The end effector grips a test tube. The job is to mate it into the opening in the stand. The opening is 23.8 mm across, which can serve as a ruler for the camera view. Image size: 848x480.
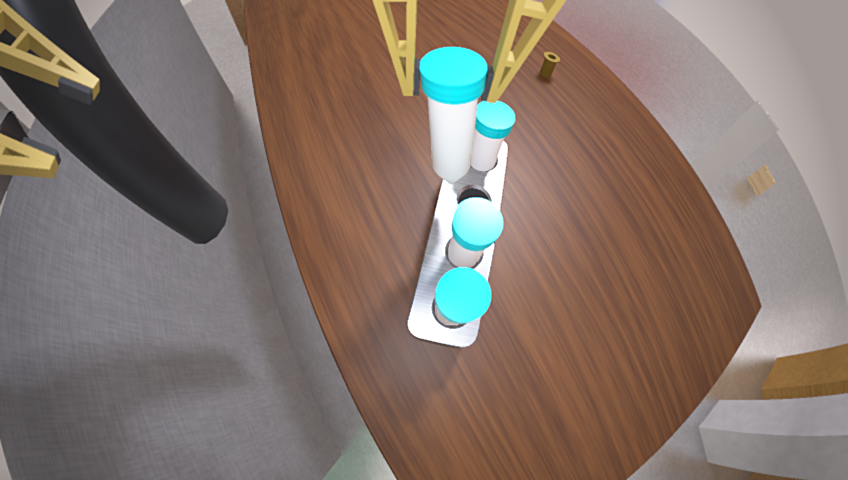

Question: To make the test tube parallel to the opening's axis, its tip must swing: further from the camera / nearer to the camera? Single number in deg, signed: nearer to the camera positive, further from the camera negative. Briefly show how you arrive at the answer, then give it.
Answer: If it were straight, the test tube would be seen about 32° from end-on
It's seen about 31° from end-on
Its rear end leans 32 - 31 = 1° nearer to the camera, so its tip points further from the camera
Answer: 1
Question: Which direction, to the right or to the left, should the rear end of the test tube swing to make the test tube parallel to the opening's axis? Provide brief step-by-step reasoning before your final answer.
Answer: Tip at (450, 180)
50 mm back along its center line: (452, 131)
If it were straight, that would be at (459, 131)
The difference has a component of 6.8 px to the left
At about 1.91 px/mm, that's 6.8 / 1.91 = 3.6 mm
Its rear end leans asin(3.6 / 50) = 4° that way, so its tip points to the right
Answer: right
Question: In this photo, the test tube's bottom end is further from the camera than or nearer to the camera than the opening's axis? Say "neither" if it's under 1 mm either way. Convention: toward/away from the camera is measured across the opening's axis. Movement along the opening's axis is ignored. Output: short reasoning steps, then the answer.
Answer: Tip at (450, 180), opening at (474, 200)
Gap along the axis ≈ 27.8 mm
Pushed straight in, it lands at (447, 200)
Its miss has a component of 6.8 px nearer to the camera
Scale that way ≈ 1.17 px/mm
Offset = 6.8 / 1.17 = 5.8 mm
Answer: nearer
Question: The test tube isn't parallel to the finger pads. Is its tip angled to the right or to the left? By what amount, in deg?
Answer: 6° right
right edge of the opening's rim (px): (489, 204)
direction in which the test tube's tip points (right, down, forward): [0.06, 0.35, 0.94]
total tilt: 4°
